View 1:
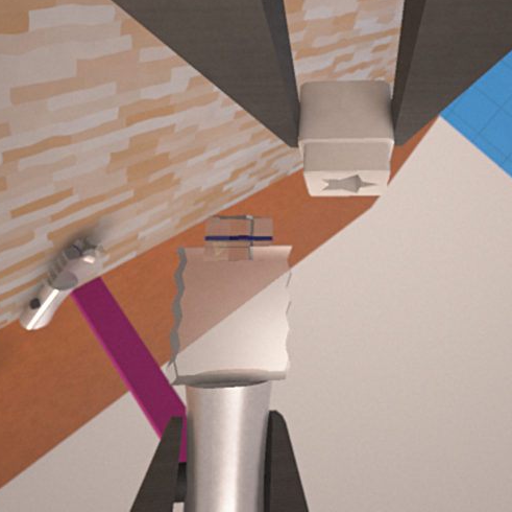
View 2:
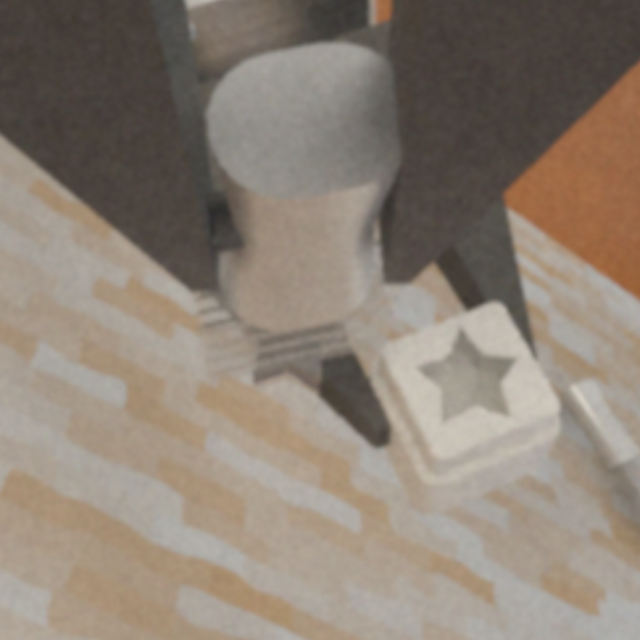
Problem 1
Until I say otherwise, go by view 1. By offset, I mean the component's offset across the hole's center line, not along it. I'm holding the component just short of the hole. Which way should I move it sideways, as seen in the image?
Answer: Right.
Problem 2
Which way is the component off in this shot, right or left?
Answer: It's off to the left.
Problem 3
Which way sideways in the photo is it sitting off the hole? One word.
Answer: left
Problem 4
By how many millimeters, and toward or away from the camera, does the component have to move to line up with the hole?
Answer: 7.4 mm away from the camera.
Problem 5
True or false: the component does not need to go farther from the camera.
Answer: False
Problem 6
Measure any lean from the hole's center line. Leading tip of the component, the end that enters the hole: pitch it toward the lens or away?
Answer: Away
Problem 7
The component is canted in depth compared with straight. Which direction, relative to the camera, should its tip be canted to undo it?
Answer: Away from the camera
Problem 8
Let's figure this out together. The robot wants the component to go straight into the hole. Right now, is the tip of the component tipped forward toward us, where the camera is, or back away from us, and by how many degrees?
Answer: Forward toward us, 8.3 degrees.
